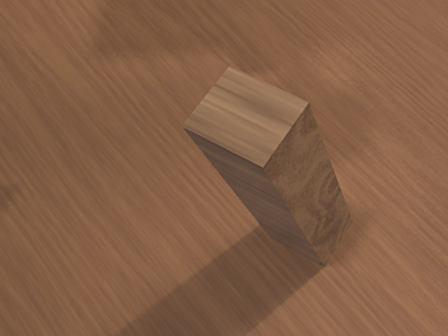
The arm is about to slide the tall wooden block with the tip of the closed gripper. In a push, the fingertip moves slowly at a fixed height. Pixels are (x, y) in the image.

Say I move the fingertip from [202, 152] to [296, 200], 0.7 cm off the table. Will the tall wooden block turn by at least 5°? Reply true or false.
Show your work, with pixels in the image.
In the image, it goes mostly right.
The center of mass is at [285, 184]. Projected to the push's height, it's at [308, 223].
The push's line passes above the center of mass.
Pushing right, above the center of mass, turns it clockwise.
Answer: true
